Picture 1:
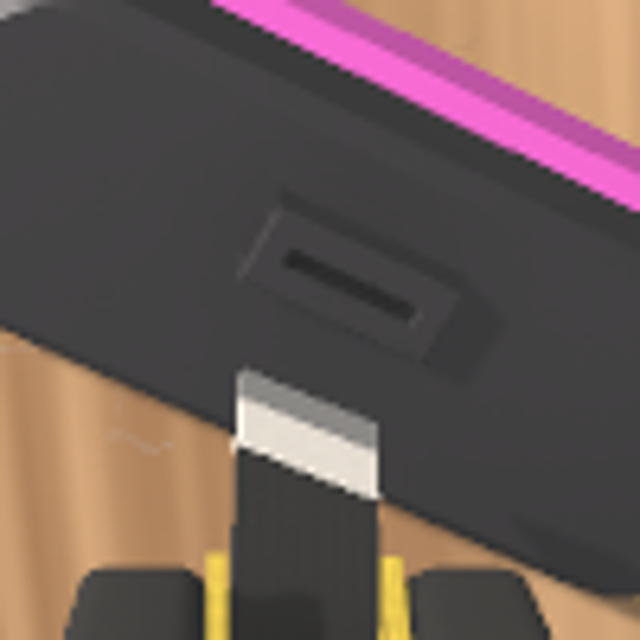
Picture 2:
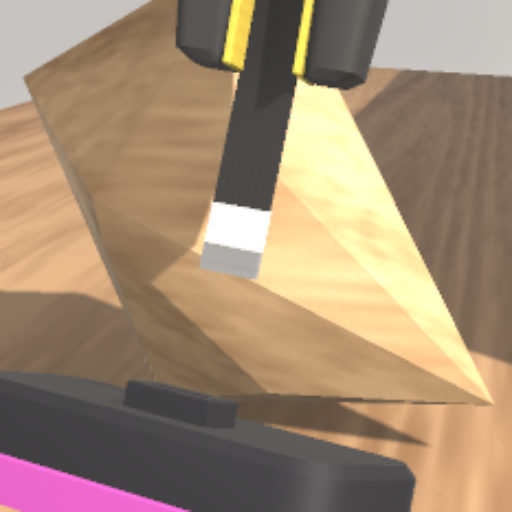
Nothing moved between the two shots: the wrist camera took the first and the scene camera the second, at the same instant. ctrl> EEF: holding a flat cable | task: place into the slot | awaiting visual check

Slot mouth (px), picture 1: [351, 288]
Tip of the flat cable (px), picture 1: [307, 400]
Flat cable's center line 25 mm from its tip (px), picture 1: [306, 602]
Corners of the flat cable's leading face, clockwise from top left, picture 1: [243, 368], [376, 423], [371, 432], [238, 377]
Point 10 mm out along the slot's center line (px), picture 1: [356, 348]
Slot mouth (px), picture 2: [182, 390]
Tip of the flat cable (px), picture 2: [227, 274]
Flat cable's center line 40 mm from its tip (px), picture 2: [282, 2]
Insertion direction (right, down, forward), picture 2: [-0.18, 0.98, 0.10]
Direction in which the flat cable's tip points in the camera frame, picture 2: [-0.20, 0.98, 0.08]
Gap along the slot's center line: 18 mm
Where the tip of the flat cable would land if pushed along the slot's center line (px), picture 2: [206, 395]
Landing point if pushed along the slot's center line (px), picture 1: [302, 287]

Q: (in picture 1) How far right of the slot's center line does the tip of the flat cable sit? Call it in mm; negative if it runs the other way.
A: -4

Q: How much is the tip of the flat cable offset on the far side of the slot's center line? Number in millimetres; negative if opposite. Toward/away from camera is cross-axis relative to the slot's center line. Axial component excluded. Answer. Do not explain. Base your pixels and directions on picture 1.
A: 0

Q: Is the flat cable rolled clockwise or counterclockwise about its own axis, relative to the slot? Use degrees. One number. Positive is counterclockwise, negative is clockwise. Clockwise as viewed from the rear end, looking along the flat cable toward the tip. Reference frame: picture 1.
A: 2

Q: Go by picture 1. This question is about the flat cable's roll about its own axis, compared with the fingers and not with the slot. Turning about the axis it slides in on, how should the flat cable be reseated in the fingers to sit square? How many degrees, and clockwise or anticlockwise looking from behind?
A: 24 degrees anticlockwise

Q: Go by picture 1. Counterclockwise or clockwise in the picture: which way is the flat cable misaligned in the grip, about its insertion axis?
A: clockwise

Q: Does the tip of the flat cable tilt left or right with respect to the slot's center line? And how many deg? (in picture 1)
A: Right, 1°
